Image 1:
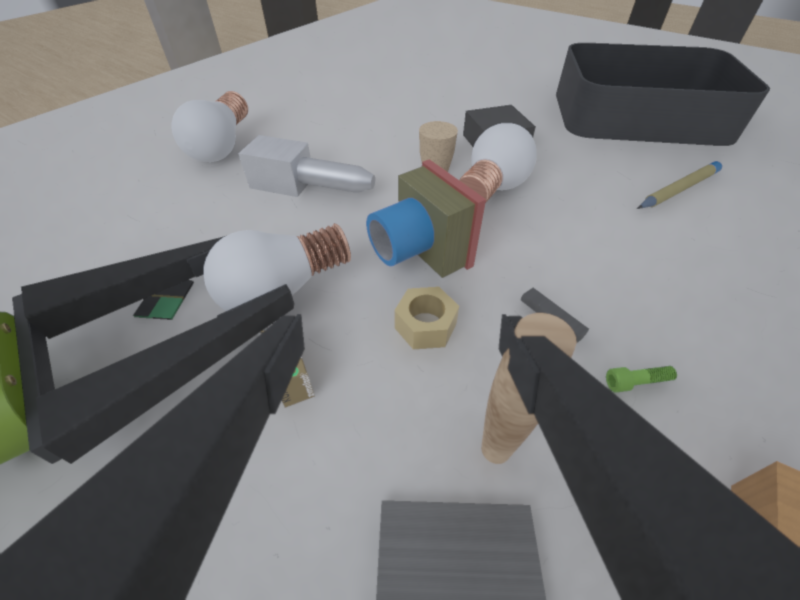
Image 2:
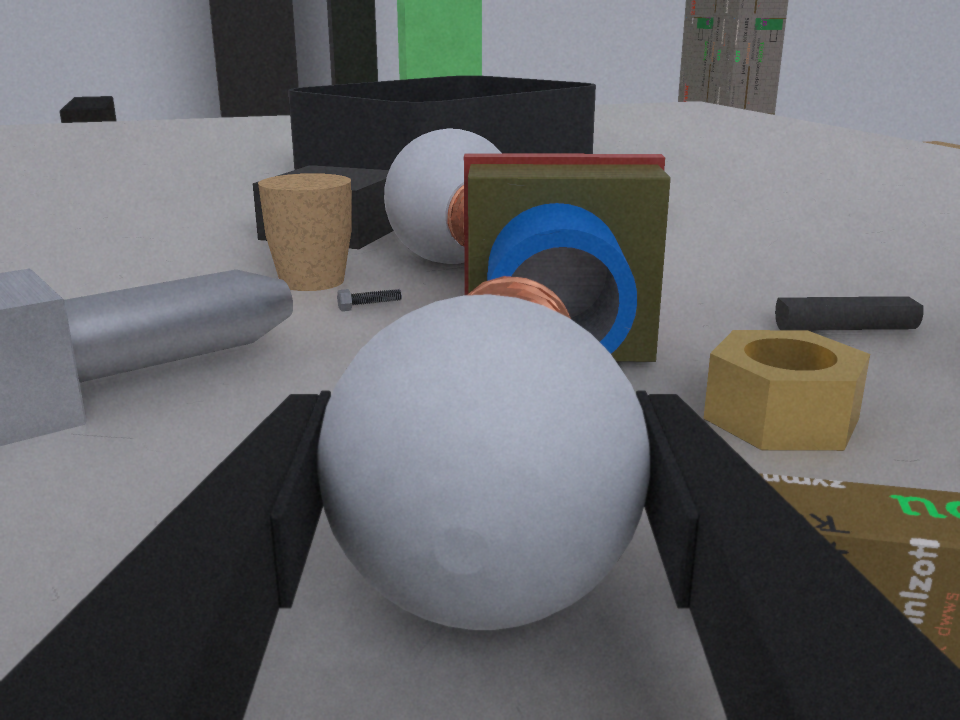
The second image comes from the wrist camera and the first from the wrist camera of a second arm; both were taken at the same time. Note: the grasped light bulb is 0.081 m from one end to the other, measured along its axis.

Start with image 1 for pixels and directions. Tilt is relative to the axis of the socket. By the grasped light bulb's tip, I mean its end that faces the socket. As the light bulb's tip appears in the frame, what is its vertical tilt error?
Tip tilted down
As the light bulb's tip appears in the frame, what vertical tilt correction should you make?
Tip tilted up
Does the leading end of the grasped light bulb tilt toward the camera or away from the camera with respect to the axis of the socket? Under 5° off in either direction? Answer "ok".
ok
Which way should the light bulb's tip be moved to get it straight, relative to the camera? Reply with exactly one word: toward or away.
away
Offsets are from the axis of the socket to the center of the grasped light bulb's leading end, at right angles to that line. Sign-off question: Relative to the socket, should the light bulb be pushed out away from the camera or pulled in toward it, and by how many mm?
In toward the camera, 8 mm
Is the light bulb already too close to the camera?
No
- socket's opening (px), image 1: (380, 240)
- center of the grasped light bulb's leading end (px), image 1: (343, 242)
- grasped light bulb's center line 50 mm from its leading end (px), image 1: (263, 270)
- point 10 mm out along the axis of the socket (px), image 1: (366, 246)
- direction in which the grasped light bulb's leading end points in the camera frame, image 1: [0.88, -0.36, 0.32]
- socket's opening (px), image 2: (561, 303)
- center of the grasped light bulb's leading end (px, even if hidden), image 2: (513, 332)
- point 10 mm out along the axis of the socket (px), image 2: (564, 317)
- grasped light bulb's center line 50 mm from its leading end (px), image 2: (488, 439)
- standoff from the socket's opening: 20 mm
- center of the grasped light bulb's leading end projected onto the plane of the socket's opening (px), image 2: (512, 302)
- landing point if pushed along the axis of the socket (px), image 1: (371, 230)
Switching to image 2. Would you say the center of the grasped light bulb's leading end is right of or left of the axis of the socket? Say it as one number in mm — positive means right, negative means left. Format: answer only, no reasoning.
-11
